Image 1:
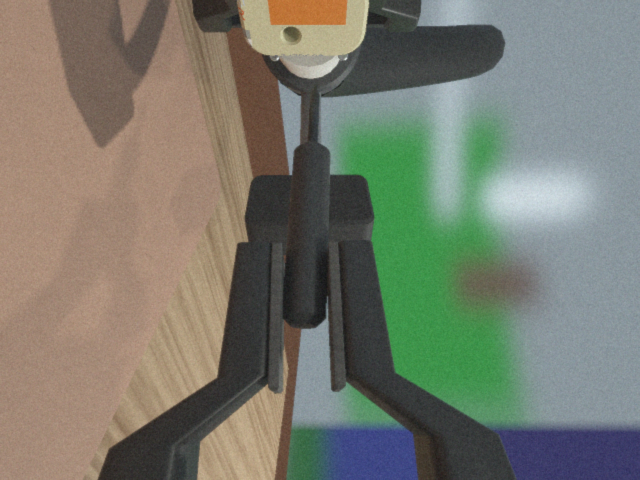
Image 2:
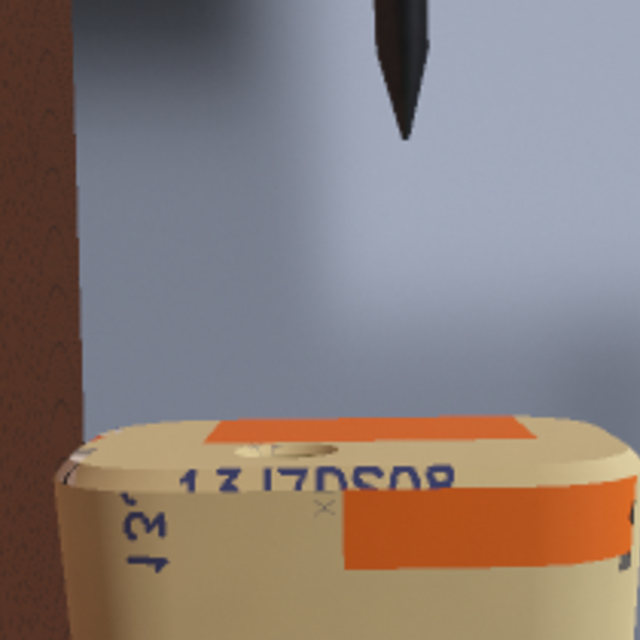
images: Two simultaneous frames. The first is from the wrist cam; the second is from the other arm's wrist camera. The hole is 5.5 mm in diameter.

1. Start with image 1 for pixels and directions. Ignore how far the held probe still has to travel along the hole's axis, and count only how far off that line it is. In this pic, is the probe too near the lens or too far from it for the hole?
Too far
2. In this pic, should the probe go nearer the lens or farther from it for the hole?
Nearer
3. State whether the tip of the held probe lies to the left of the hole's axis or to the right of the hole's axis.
right
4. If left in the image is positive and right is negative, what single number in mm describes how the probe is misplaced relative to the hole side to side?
-8 mm
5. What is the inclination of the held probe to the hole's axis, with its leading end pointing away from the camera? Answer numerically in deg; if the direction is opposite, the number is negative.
-1
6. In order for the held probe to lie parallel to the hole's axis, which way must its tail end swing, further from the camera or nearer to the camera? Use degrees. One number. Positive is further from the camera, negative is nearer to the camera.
-1
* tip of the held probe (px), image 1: x=315, y=85
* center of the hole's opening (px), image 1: x=291, y=35
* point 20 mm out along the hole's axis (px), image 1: x=289, y=82
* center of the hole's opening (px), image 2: x=286, y=450
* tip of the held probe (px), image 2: x=405, y=139
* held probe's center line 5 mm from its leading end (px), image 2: x=402, y=38
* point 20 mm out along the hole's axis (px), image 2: x=274, y=104
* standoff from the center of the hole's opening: 18 mm
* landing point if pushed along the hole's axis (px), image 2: x=405, y=456
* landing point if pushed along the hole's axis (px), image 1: x=315, y=44
